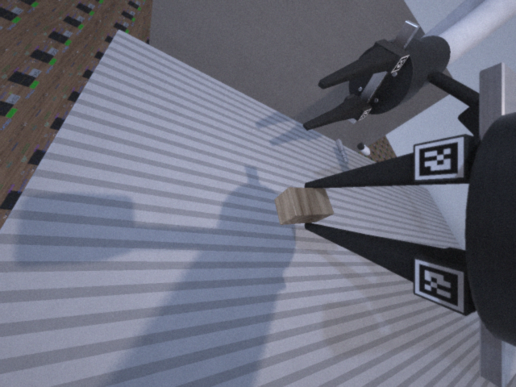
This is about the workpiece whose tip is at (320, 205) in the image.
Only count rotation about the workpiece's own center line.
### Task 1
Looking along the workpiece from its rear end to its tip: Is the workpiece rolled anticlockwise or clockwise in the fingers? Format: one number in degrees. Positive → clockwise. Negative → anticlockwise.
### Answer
-26
